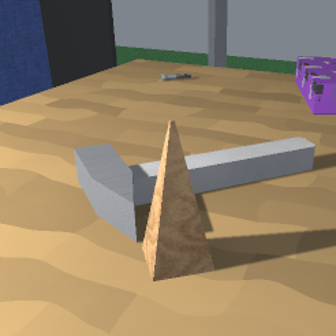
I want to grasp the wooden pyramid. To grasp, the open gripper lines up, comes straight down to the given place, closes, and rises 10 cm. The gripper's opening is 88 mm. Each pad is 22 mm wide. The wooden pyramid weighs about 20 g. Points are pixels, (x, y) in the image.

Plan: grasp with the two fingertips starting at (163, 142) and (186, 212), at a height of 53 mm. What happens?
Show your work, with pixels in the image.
Way in: clear.
The fingers overlap it by 27 mm from their tips.
Width at the pads: 13 mm
Once gripped, the pads press on it about 10° from head-on.
Weight: about 20 g
Center of mass: (176, 226), 0 mm horizontally from the middle of where it's gripped
The pads can hold that.
Answer: It's held firmly, and lifts cleanly.
